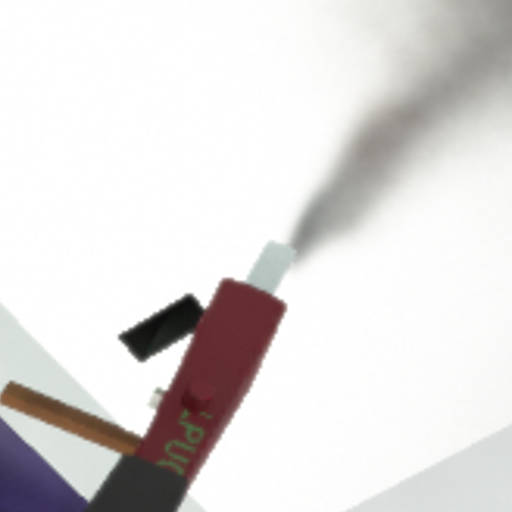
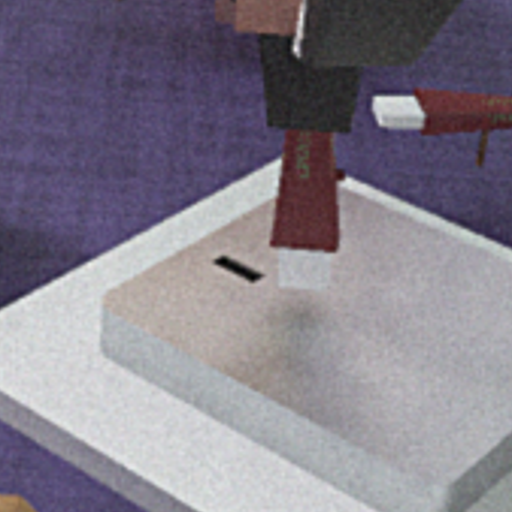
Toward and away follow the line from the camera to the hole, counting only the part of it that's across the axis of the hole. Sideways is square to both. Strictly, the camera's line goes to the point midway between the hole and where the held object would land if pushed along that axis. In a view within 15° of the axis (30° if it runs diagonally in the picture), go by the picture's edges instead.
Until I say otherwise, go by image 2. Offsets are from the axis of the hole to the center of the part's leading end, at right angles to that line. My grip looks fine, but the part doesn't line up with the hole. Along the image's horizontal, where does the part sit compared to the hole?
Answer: To the right of it.

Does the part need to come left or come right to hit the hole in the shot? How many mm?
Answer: Left, 10.4 mm

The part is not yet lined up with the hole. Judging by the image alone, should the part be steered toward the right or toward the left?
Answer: Toward the left

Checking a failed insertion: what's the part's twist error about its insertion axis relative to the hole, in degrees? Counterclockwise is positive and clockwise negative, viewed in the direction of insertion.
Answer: 30°

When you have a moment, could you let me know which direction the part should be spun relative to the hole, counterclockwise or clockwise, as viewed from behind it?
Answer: Clockwise

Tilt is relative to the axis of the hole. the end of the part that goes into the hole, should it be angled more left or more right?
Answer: left

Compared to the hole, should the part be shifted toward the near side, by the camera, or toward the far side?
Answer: Toward the far side, 7.0 mm.
